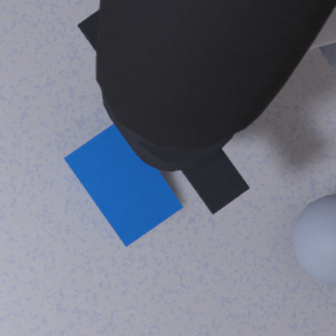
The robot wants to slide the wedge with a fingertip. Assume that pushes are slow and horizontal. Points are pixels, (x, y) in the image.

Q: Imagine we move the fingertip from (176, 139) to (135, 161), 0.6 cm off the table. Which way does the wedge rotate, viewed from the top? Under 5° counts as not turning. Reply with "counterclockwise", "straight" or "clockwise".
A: straight
